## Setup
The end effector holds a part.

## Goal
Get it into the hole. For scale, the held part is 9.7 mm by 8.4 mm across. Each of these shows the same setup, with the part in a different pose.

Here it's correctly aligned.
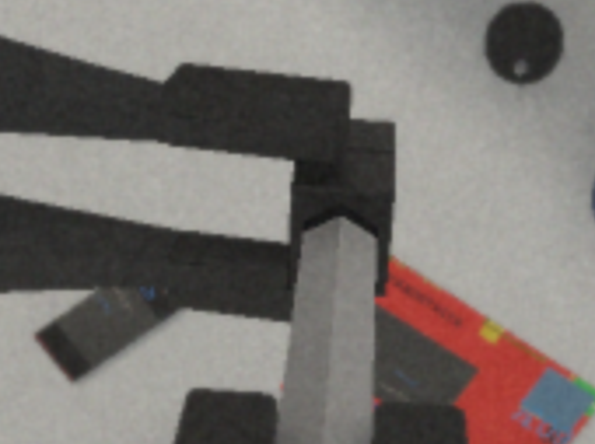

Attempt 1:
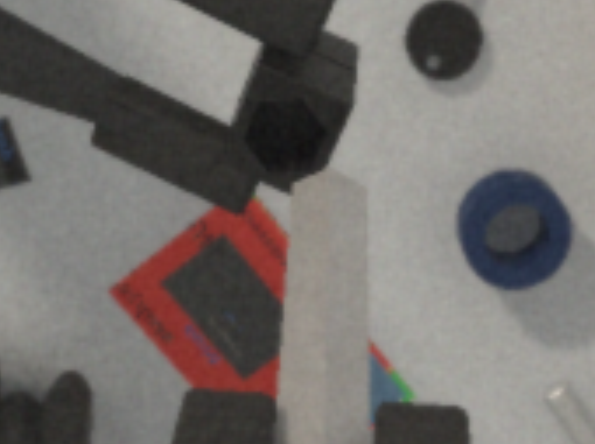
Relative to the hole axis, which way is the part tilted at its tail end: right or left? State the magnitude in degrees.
3 degrees right

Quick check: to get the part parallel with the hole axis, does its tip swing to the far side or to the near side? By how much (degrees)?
8 degrees to the far side

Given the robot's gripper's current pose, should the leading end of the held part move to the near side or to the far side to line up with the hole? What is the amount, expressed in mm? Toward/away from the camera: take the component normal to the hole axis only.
2.4 mm to the near side
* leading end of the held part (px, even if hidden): (328, 202)
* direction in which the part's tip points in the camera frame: [0.00, -0.70, 0.72]

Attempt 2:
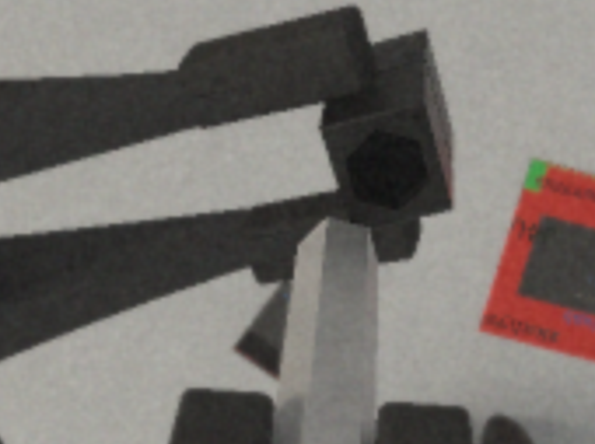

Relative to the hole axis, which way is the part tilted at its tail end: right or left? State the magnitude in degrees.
2 degrees right

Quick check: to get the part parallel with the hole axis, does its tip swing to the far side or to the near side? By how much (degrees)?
3 degrees to the near side

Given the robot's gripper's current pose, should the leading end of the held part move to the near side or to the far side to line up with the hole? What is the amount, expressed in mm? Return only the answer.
9.6 mm to the near side
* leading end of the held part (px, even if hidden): (338, 252)
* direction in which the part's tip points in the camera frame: [0.03, -0.58, 0.82]

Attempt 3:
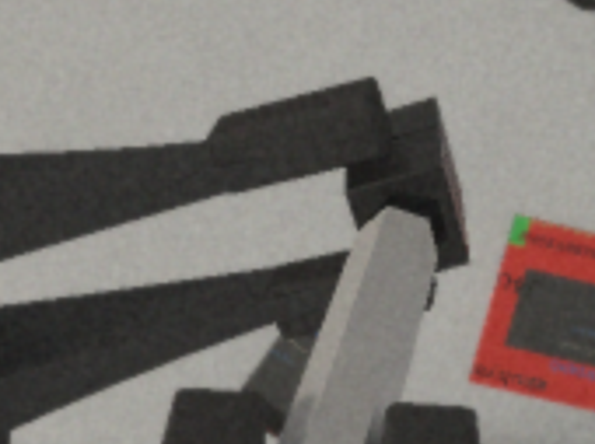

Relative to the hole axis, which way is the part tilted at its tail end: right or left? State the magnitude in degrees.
8 degrees left

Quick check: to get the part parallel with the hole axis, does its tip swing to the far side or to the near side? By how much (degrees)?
2 degrees to the far side

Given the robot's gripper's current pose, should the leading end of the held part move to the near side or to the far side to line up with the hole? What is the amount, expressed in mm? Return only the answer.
1.7 mm to the far side
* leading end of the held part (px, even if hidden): (398, 242)
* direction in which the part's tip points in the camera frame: [0.17, -0.60, 0.78]

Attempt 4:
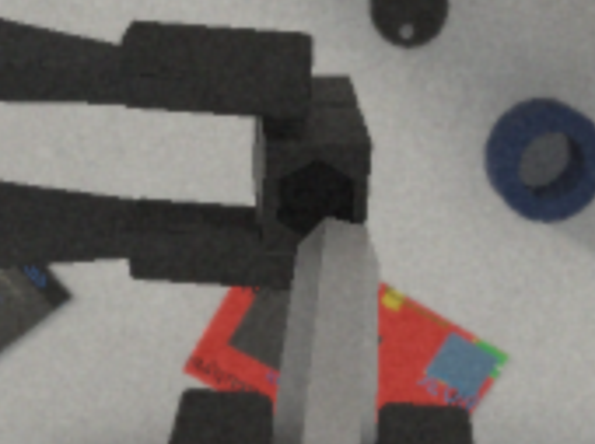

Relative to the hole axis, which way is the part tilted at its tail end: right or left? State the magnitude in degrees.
7 degrees left

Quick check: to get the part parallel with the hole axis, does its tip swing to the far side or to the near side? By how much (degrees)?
2 degrees to the near side

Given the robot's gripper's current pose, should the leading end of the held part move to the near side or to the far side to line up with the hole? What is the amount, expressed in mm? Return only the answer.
6.3 mm to the near side
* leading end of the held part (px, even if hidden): (338, 252)
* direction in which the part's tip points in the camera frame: [0.03, -0.58, 0.82]
